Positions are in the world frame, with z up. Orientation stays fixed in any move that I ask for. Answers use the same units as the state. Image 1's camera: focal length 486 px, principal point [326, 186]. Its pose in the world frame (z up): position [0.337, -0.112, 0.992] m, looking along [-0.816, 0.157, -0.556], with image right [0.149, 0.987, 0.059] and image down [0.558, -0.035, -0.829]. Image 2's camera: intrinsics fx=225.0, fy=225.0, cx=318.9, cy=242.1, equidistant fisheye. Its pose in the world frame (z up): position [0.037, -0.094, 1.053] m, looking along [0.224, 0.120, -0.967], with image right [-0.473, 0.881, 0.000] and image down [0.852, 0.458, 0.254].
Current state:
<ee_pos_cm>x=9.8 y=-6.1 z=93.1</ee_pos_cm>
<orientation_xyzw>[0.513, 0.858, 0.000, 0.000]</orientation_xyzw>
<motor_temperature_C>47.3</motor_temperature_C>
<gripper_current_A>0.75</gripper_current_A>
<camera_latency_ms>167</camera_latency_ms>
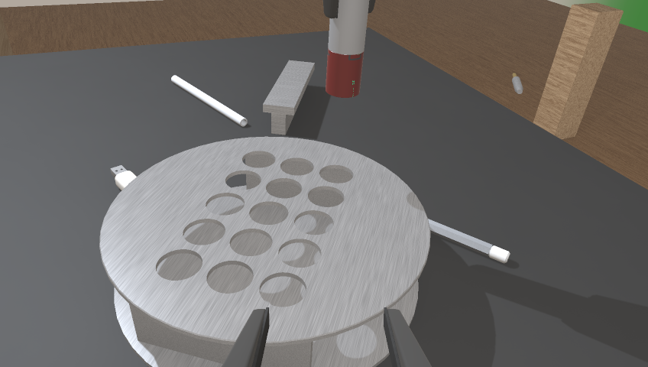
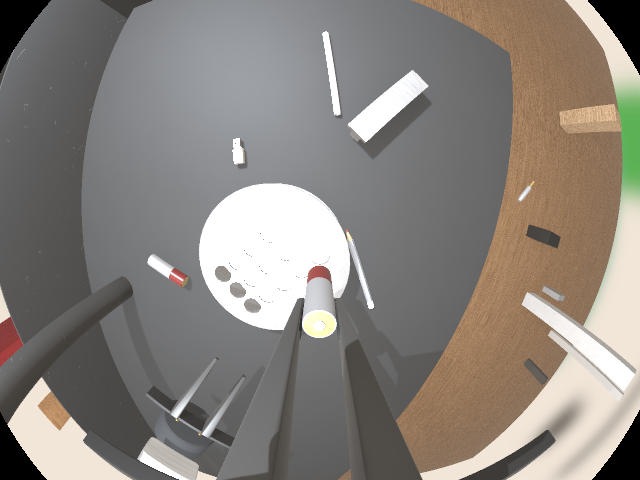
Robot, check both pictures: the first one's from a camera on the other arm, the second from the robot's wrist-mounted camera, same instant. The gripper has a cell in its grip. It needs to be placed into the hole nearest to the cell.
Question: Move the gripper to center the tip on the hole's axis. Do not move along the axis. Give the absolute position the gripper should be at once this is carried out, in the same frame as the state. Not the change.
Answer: x=9.8 y=-6.0 z=93.1

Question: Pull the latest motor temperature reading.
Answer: 47.3 C

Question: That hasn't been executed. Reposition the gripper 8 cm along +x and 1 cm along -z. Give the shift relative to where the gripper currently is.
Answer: x=8.0 y=0.0 z=-1.0
